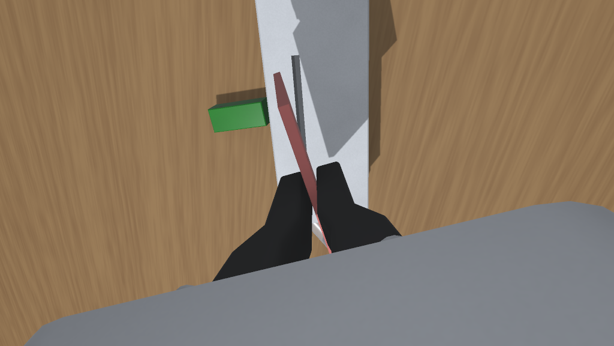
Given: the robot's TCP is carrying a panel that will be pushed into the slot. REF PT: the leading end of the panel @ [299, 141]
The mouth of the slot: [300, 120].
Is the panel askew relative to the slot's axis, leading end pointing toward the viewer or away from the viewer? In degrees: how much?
Away, 1°

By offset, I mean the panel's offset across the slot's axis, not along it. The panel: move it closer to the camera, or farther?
Closer

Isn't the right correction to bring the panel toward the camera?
Yes

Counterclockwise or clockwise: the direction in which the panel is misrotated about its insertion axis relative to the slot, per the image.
counterclockwise

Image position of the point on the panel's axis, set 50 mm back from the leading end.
[313, 187]

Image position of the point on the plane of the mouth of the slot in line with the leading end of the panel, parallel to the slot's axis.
[301, 124]

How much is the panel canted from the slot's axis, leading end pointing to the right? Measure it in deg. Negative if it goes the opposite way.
-7

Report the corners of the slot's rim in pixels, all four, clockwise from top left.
[291, 55], [299, 55], [308, 175], [301, 176]

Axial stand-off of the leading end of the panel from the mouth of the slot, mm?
28 mm

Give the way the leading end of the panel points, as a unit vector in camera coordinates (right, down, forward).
[-0.11, -0.40, 0.91]
